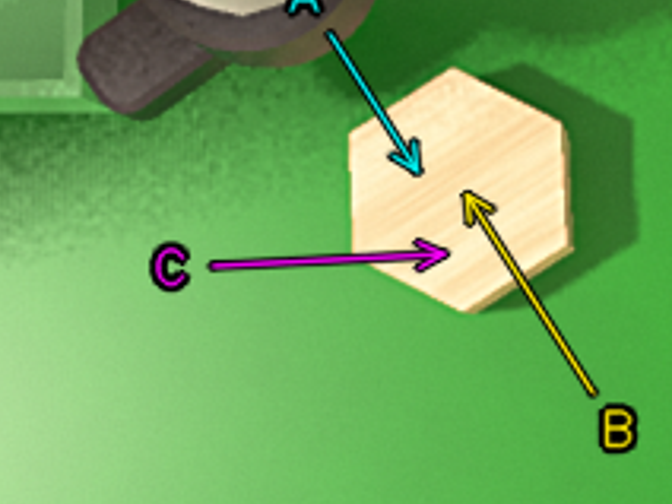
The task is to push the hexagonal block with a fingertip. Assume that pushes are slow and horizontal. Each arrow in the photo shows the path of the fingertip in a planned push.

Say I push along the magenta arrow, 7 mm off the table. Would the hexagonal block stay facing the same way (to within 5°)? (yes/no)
no
